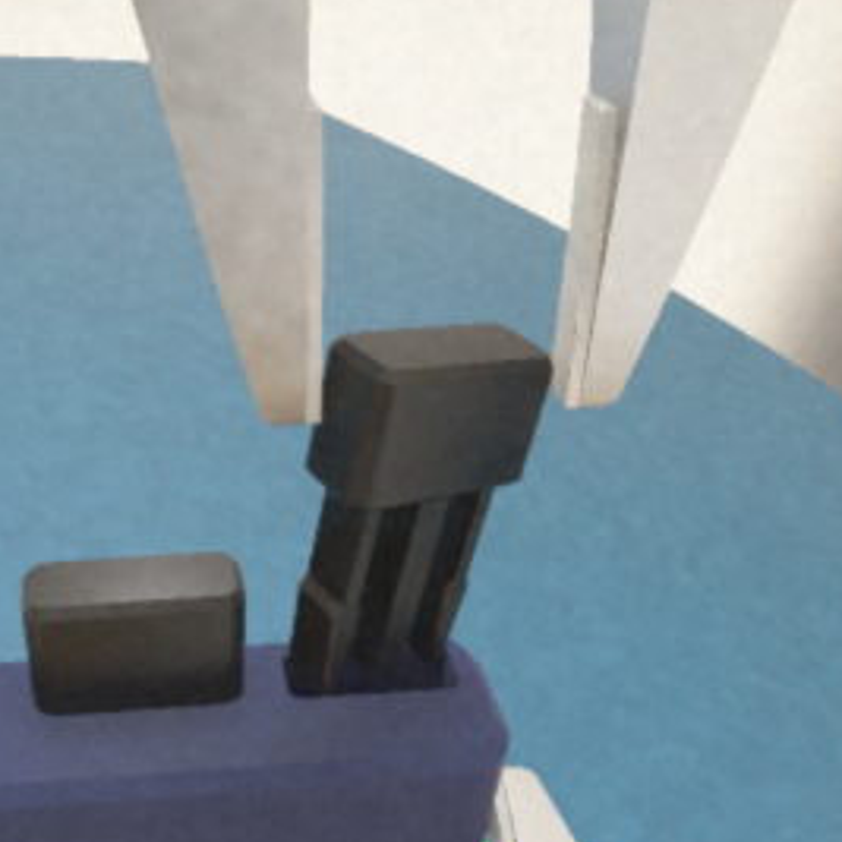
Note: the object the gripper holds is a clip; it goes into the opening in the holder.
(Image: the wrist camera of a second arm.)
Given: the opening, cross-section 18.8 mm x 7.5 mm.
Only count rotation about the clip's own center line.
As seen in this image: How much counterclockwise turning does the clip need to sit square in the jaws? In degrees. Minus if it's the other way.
-25.2
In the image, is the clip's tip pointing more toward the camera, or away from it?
away
